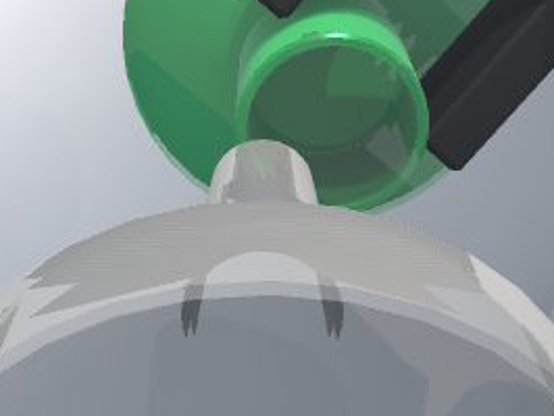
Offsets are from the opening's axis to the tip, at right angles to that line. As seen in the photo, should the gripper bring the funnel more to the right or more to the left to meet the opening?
It should bring it more to the right.

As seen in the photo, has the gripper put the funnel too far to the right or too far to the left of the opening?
It has put it too far to the left.

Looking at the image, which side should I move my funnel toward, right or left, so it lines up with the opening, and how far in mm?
Right, 8.4 mm

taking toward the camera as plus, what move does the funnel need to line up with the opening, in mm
+6.1 mm

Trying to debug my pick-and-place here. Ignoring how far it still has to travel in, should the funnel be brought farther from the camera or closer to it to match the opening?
Closer
